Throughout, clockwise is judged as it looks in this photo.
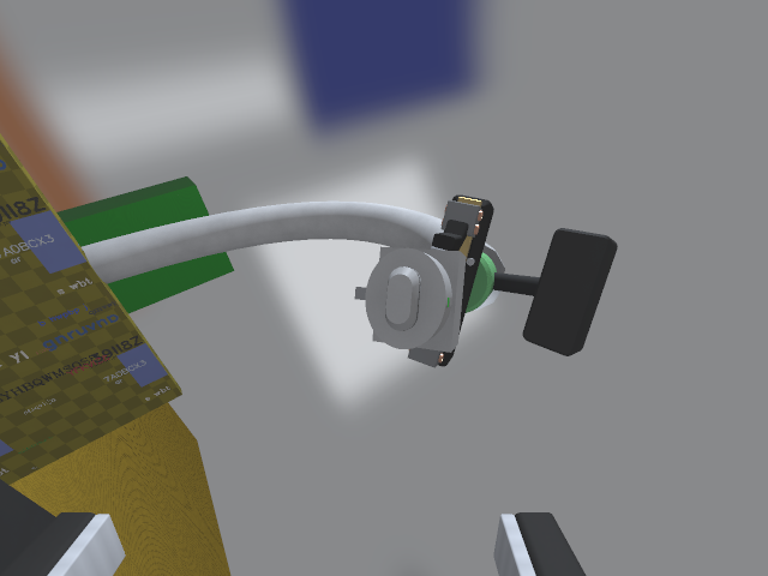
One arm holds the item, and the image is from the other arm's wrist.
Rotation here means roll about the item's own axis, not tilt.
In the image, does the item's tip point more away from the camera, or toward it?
toward
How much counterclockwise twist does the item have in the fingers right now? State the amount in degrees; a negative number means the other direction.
11
